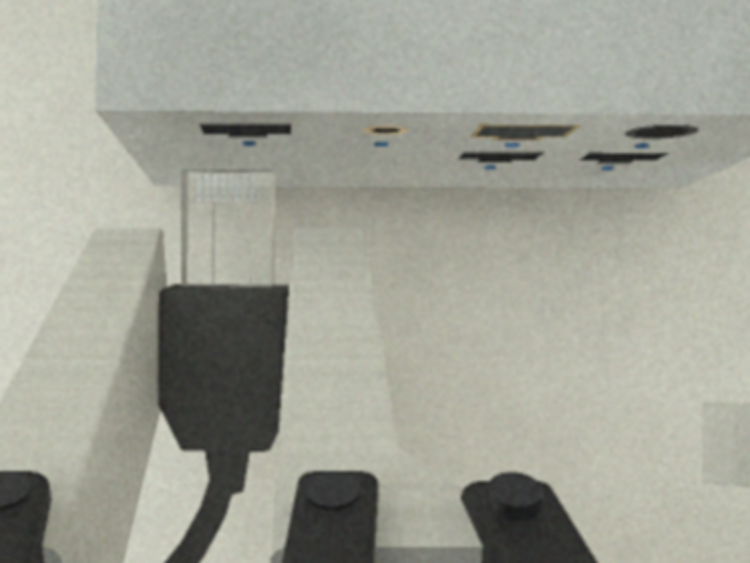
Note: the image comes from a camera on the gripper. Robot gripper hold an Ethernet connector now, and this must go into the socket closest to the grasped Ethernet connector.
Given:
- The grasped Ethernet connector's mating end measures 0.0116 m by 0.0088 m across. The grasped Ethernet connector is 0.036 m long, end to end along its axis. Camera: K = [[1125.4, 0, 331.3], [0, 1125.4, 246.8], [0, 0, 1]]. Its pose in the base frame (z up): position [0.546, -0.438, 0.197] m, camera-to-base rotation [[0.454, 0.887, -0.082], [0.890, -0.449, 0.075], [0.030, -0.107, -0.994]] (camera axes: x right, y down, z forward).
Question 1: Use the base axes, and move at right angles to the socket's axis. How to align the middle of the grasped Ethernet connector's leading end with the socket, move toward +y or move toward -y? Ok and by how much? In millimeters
1.9 mm +y

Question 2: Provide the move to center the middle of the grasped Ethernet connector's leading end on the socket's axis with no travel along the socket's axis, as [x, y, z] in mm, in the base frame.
[1.0, 1.9, -0.1]

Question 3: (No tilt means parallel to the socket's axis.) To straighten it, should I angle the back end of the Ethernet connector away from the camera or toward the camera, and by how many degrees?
Toward the camera, 7 degrees

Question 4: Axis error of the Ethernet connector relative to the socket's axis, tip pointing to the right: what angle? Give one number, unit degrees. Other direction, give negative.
0

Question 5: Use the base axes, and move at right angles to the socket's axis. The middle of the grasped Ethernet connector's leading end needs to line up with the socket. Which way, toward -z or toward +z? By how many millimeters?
0.1 mm -z

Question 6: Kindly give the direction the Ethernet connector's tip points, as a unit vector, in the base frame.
[-0.88, 0.46, 0.13]

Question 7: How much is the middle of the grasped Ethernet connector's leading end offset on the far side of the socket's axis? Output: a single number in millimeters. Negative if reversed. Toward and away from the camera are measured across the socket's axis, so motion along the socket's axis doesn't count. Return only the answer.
0.0
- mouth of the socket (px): (246, 129)
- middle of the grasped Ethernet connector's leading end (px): (229, 170)
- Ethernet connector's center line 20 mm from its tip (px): (228, 324)
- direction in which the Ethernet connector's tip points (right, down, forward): [0.01, -1.00, -0.02]

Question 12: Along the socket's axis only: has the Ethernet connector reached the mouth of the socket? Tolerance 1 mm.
no
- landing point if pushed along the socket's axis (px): (229, 128)
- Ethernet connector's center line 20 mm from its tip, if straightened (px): (227, 325)
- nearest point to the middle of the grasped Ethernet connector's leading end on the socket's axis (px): (246, 171)
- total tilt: 7°
